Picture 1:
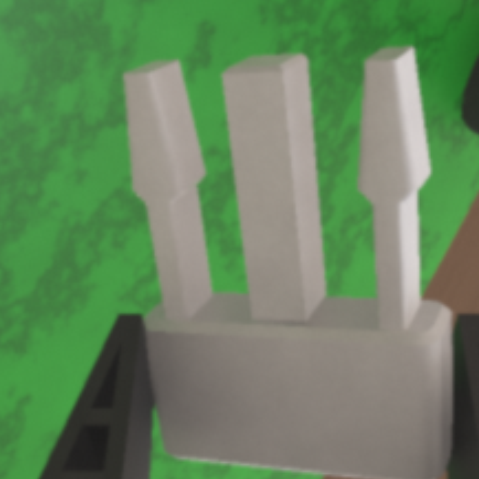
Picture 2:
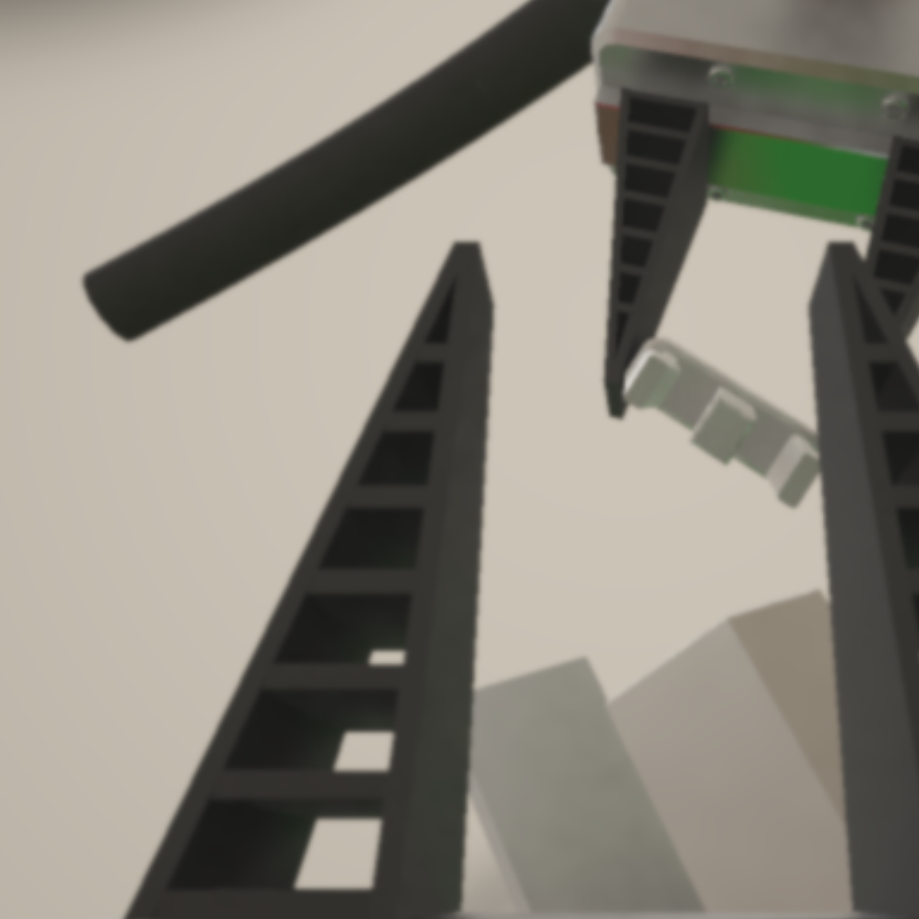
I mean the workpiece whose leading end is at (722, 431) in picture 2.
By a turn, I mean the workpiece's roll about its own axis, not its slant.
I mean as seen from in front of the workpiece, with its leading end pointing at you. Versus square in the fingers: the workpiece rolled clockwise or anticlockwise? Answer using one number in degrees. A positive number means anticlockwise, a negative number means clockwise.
-19
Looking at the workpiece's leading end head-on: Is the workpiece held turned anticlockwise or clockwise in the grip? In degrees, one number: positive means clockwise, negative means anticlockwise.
19
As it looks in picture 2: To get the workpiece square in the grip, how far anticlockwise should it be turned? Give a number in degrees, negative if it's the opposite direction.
19
